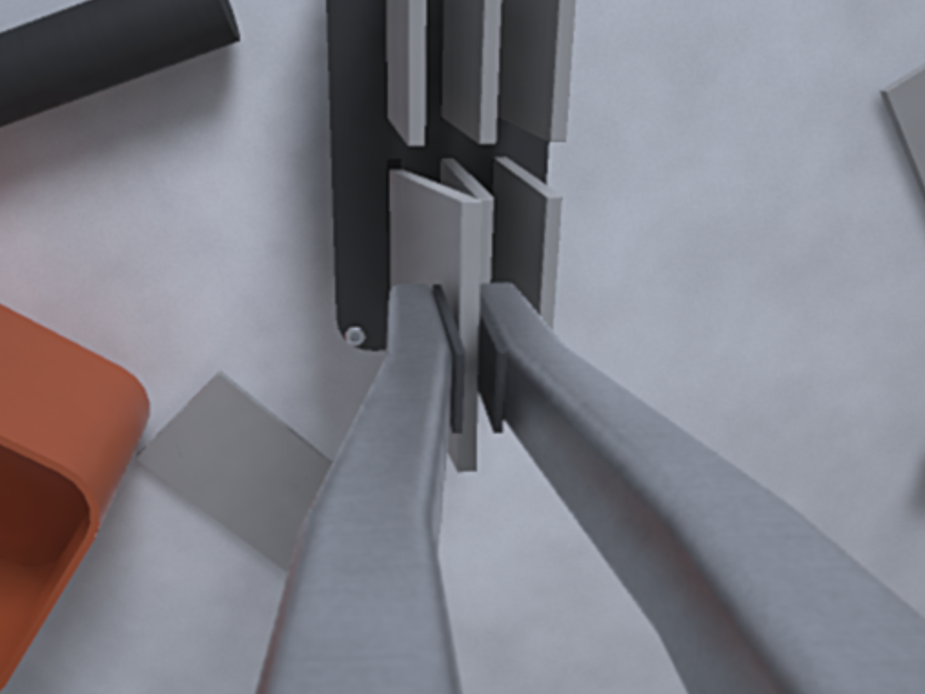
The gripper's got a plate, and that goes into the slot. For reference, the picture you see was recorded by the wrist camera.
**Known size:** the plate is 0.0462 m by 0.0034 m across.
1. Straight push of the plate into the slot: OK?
No. Swing the plate's tail end 5° left and 5° to the far side, pivoting on its tip. Shift the plate 0.8 mm right and 1.2 mm to the near side. Then push it straight in.

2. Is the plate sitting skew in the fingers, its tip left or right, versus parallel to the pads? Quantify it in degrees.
4° left
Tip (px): (396, 254)
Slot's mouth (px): (395, 241)
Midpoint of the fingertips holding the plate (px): (452, 318)
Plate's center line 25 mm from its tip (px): (410, 271)
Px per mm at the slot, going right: 3.5
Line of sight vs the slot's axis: 16°
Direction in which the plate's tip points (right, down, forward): [-0.09, -0.22, 0.97]
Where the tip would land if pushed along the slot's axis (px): (393, 246)
